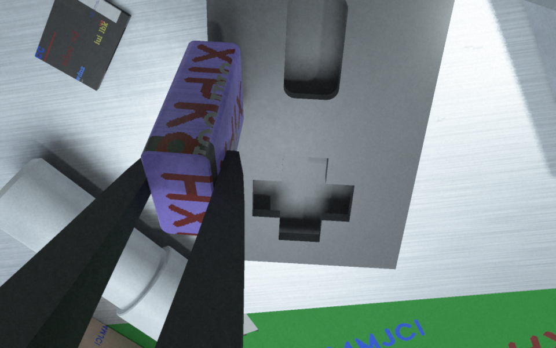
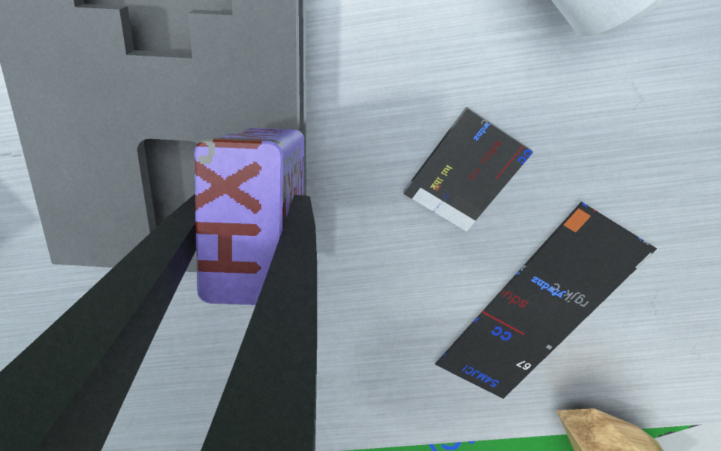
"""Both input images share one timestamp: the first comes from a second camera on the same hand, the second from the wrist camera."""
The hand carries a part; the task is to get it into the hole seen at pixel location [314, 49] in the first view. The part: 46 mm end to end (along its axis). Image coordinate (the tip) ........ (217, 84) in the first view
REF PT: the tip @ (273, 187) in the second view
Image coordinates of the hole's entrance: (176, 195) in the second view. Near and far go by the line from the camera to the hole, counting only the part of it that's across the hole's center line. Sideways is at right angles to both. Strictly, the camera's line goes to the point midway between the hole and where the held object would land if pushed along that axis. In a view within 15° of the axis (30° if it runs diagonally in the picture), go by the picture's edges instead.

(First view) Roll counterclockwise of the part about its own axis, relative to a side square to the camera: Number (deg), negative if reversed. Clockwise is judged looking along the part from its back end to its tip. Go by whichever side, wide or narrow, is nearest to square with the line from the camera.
18
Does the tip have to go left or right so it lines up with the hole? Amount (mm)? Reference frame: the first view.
right, 27.0 mm
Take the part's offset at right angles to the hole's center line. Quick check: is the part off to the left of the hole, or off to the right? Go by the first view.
It's off to the left.
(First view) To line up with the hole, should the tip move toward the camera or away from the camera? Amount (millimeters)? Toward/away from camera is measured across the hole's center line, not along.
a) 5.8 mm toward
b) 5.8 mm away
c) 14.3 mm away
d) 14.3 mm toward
d
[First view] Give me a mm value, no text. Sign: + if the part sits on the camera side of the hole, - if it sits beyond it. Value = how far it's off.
-14.3
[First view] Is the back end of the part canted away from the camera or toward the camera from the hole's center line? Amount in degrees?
away, 18°
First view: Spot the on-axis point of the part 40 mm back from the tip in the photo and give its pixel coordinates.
(188, 181)
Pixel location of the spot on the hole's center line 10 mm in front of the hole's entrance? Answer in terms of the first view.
(315, 58)
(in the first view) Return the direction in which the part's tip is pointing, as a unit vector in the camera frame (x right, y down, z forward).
[0.09, -0.72, 0.69]
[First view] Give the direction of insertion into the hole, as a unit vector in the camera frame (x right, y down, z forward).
[0.04, -0.48, 0.87]
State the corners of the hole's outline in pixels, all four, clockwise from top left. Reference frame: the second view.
(135, 137), (204, 141), (214, 247), (151, 244)
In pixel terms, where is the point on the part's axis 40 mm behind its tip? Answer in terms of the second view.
(244, 218)
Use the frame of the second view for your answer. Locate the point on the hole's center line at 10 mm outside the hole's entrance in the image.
(164, 212)
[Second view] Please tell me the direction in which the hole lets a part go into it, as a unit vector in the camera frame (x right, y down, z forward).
[0.04, -0.48, 0.87]
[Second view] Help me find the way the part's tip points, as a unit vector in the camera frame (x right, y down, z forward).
[-0.02, -0.20, 0.98]
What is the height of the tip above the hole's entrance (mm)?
11.0 mm
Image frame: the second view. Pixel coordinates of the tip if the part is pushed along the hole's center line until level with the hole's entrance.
(280, 170)
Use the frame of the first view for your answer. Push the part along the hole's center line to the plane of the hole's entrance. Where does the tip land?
(223, 73)
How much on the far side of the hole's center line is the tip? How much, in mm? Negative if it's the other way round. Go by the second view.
-22.4
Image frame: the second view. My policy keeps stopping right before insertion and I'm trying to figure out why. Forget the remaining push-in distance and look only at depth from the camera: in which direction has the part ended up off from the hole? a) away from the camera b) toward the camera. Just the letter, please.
b
